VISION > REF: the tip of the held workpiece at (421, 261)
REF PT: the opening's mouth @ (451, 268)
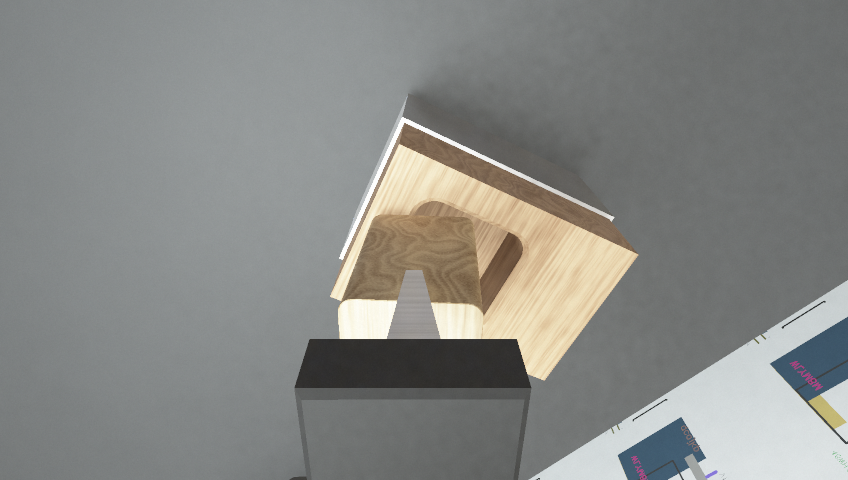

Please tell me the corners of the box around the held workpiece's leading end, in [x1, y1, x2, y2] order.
[370, 213, 474, 306]
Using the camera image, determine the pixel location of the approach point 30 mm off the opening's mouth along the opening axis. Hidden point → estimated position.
(455, 312)
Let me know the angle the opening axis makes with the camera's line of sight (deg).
29.2
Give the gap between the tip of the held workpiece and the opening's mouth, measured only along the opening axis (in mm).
5.0
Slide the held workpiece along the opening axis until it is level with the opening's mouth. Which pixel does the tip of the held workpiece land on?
(422, 255)
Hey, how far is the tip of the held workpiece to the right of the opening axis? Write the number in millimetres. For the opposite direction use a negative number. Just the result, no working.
-11.3
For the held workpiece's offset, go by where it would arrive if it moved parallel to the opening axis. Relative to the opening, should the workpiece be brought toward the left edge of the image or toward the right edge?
It should be brought toward the right edge.
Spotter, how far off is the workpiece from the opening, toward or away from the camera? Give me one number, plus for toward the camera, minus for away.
+6.0 mm
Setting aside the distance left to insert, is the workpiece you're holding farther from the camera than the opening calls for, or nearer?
Nearer
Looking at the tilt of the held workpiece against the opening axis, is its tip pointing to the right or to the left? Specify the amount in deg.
2.1 degrees right
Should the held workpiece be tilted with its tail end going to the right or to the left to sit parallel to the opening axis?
Right
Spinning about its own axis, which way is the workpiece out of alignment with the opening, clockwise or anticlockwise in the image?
It's out anticlockwise.
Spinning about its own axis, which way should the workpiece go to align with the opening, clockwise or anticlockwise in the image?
It should go clockwise.
